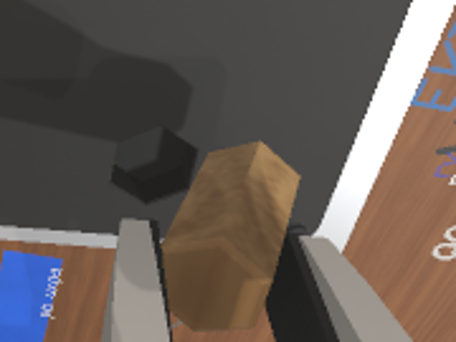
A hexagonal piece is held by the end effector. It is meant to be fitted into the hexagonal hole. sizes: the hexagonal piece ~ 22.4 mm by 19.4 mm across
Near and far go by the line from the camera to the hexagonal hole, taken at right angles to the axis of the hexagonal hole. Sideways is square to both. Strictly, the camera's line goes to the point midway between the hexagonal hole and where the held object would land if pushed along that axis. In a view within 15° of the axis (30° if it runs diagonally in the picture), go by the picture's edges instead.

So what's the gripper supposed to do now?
Swing the hexagonal piece's tail end 19° right and 10° to the far side, pivoting on its tip. Shift the hexagonal piece 2.01 cm left and 0.44 cm to the far side. Then slide it straight in.
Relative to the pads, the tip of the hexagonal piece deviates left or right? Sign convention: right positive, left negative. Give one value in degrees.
20
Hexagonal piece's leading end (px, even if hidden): (247, 183)
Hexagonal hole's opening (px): (152, 167)
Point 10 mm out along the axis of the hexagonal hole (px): (156, 187)
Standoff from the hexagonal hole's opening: 2.50 cm
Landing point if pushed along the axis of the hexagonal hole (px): (227, 129)
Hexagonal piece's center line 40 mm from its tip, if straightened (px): (294, 308)
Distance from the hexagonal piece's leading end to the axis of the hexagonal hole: 2.06 cm
